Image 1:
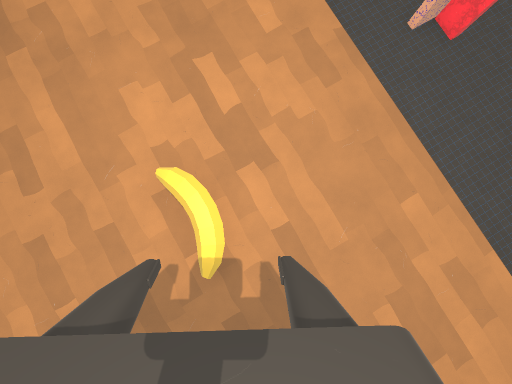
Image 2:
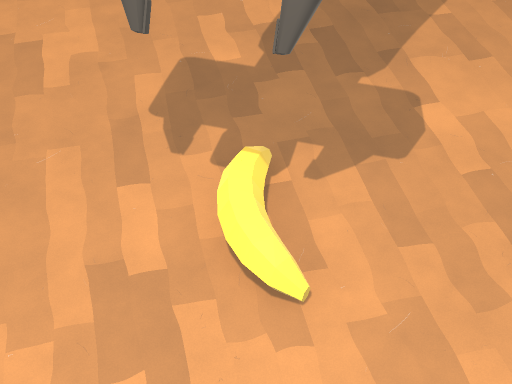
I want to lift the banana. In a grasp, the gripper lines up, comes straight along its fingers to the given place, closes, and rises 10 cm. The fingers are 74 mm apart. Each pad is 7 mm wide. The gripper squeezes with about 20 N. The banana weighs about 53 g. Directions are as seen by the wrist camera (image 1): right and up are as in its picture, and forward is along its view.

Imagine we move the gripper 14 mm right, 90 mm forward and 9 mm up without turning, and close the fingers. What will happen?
A finger hits the banana on the way in.

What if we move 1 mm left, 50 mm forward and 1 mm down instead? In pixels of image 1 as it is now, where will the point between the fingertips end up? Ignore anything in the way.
(226, 246)

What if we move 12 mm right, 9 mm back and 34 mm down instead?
(237, 323)
